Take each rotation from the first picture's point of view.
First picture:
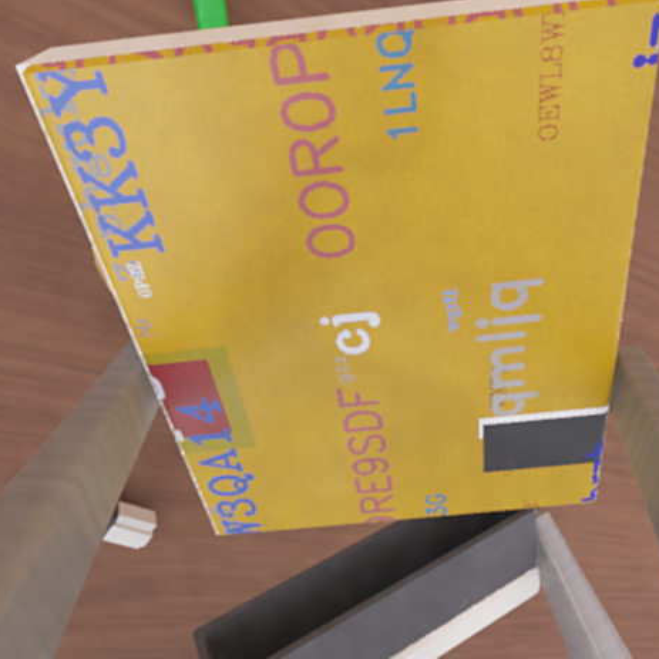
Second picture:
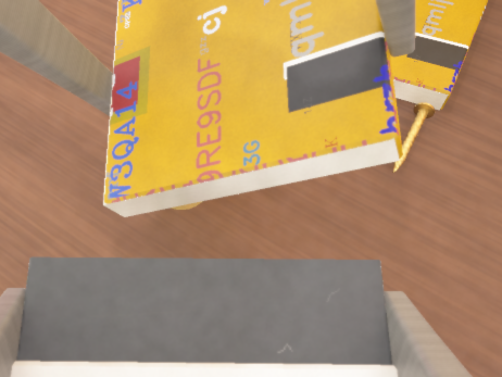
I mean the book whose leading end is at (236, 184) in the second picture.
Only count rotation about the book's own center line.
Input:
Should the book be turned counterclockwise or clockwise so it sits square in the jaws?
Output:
Clockwise

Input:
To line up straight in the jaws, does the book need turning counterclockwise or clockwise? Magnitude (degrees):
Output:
2 degrees clockwise
